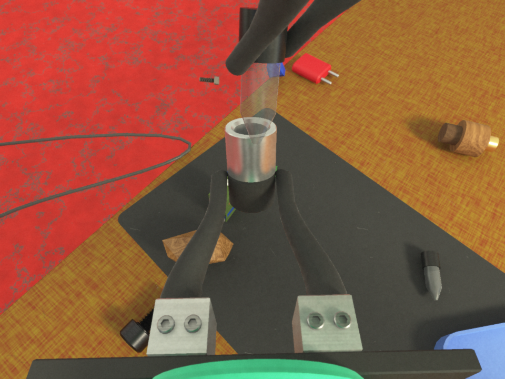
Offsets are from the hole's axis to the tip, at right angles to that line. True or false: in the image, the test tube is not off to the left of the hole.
True
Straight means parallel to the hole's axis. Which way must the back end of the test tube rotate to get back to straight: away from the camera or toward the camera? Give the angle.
Toward the camera, 4°
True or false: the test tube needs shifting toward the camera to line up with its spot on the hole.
False
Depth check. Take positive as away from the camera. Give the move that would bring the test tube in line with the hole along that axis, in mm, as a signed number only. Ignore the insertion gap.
+16.0
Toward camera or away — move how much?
16.0 mm away from the camera.
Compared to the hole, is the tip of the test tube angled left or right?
Left.
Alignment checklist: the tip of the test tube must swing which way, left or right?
right
